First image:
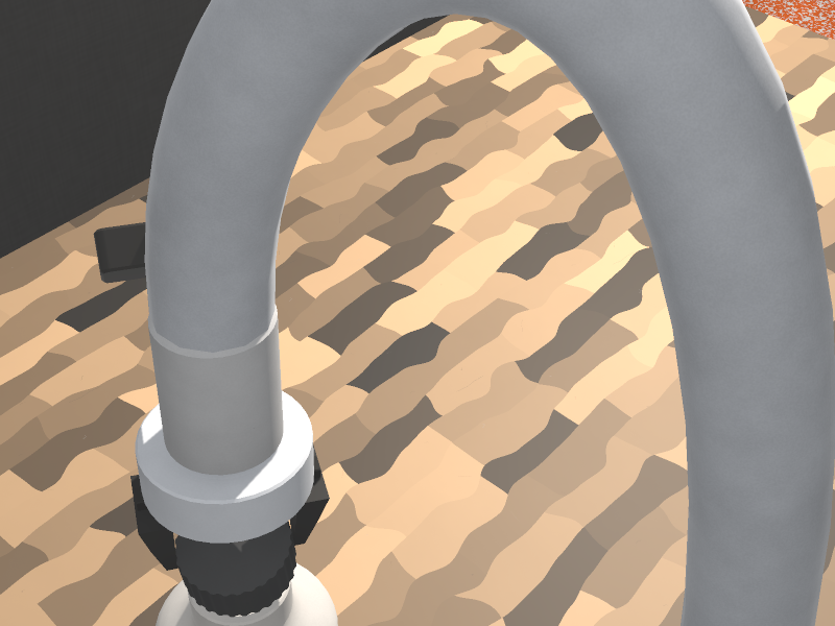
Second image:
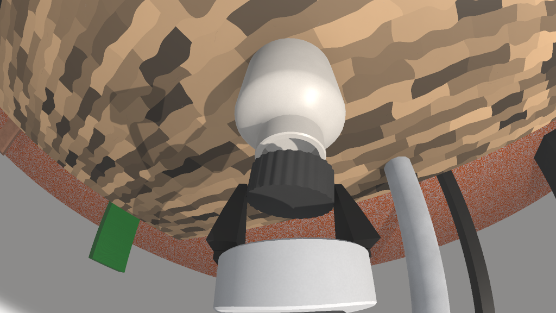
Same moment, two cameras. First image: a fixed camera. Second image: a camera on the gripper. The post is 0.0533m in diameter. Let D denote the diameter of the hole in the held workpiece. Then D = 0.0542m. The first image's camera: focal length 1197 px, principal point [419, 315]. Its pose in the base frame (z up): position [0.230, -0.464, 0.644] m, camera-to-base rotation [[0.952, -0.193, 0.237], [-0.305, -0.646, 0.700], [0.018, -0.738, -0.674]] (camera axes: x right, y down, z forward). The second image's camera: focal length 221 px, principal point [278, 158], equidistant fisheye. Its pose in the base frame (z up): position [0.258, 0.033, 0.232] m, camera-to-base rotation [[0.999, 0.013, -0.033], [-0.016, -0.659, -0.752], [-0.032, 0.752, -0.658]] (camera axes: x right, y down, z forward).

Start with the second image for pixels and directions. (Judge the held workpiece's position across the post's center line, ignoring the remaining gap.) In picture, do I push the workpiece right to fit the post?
No

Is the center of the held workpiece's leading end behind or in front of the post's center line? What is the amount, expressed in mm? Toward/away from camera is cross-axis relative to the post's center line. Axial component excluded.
0.0 mm

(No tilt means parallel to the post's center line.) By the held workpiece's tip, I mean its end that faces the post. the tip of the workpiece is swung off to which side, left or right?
right

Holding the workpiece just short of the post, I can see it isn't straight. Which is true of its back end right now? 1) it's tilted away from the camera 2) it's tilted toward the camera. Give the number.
1

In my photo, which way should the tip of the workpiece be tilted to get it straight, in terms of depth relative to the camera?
Away from the camera
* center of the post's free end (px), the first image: [239, 580]
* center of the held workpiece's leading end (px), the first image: [239, 563]
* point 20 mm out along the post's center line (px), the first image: [235, 556]
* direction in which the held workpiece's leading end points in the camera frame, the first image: [0.02, 0.63, 0.78]
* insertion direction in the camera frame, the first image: [-0.02, 0.74, 0.67]
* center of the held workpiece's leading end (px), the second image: [292, 173]
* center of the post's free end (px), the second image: [290, 159]
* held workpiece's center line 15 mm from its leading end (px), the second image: [290, 193]
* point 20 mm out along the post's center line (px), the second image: [290, 181]
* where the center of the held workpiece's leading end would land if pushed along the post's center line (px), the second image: [292, 159]
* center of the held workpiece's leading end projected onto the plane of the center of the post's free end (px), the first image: [241, 579]

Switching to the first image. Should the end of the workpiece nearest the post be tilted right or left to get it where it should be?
left
